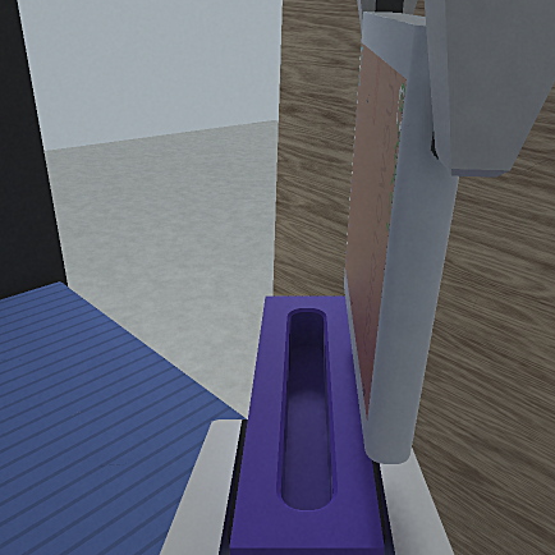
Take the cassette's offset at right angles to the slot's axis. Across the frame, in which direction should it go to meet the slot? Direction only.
left

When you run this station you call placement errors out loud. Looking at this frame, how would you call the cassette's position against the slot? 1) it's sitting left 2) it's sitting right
2

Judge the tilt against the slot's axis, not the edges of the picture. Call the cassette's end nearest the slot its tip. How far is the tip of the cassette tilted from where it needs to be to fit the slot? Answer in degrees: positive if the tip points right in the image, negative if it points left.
-2°

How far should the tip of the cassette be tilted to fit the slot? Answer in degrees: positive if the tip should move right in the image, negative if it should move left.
+2°

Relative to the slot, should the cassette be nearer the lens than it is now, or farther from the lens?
Nearer
